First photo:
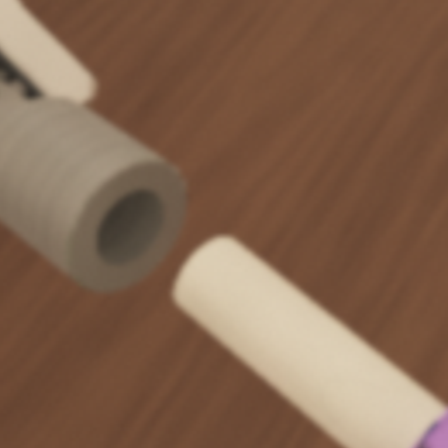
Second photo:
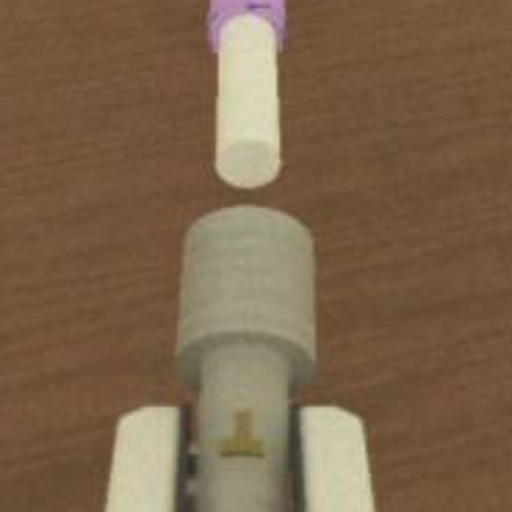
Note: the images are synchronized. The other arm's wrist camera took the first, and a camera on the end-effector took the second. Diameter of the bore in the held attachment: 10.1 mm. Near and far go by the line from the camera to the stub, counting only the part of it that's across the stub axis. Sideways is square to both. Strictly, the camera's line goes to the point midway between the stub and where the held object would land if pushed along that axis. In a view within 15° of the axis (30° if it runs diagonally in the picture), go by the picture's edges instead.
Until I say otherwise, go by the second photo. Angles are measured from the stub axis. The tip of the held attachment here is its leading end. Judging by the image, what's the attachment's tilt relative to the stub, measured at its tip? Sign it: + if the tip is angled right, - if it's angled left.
2°

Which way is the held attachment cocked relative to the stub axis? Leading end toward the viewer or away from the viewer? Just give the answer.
Toward

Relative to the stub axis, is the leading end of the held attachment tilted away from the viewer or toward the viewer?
Toward

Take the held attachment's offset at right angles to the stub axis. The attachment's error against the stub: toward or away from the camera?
Away

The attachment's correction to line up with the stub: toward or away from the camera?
Toward
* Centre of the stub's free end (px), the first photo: (206, 272)
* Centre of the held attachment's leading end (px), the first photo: (130, 227)
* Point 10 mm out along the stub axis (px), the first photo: (146, 223)
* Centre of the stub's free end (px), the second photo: (248, 163)
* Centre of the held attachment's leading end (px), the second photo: (248, 244)
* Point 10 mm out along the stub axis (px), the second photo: (248, 211)
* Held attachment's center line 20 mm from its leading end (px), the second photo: (244, 376)
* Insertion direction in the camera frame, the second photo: [0.00, -0.58, 0.82]
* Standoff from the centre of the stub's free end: 13 mm
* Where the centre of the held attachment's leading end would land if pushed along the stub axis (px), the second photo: (248, 180)
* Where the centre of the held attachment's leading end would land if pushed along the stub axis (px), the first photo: (206, 290)

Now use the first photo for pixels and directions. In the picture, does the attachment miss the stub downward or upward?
It misses downward in the picture.

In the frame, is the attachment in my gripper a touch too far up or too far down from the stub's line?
down
